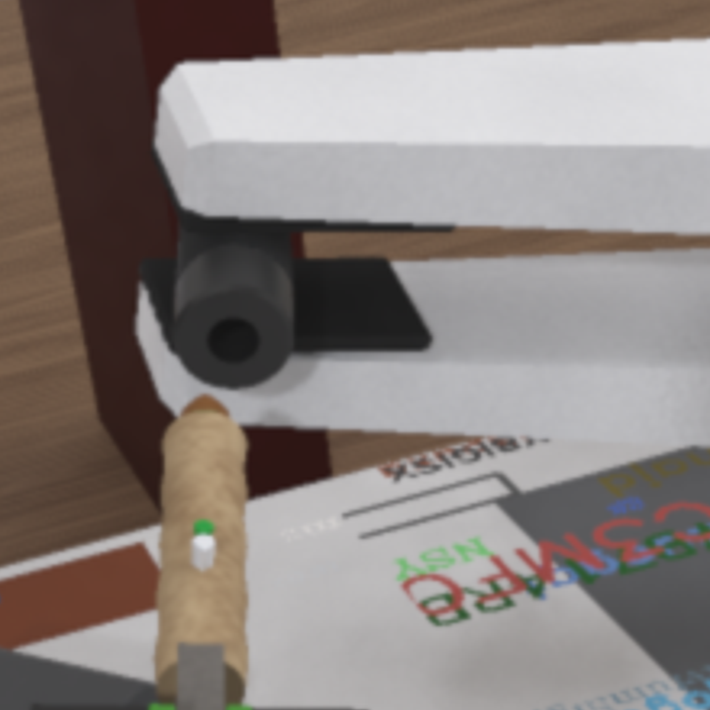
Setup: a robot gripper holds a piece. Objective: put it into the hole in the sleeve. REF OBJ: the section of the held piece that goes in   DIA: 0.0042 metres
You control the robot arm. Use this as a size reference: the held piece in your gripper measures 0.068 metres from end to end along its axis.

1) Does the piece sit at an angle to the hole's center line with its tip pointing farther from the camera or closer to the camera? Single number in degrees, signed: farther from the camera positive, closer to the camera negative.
0
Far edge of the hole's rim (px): (232, 363)
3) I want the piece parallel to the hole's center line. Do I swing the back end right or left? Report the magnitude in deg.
1° left
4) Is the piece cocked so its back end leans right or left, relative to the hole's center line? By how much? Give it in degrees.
1° right
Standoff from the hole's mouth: 10 mm
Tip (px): (205, 403)
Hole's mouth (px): (233, 340)
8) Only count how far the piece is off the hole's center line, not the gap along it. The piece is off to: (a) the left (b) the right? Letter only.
a
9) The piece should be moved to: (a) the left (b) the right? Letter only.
b
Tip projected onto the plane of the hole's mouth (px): (207, 339)
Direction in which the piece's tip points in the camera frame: [0.02, -0.66, 0.75]
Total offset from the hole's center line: 2 mm
